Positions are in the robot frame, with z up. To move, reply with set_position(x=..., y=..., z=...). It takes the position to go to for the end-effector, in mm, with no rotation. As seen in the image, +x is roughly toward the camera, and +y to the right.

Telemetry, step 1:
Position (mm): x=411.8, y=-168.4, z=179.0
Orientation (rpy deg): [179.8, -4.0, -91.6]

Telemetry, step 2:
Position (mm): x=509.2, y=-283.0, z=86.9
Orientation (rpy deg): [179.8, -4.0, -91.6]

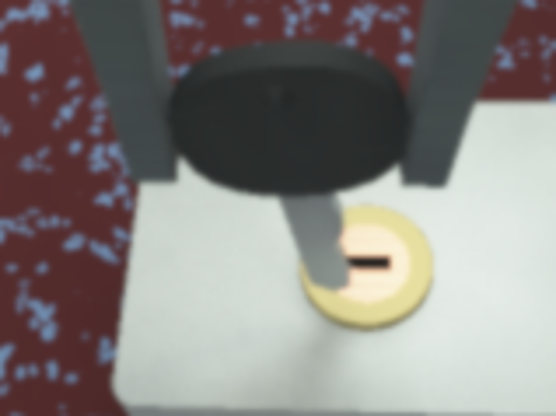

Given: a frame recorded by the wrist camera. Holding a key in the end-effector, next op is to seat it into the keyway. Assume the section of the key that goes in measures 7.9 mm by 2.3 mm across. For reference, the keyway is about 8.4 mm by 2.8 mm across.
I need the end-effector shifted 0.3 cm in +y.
set_position(x=509.2, y=-280.0, z=86.9)
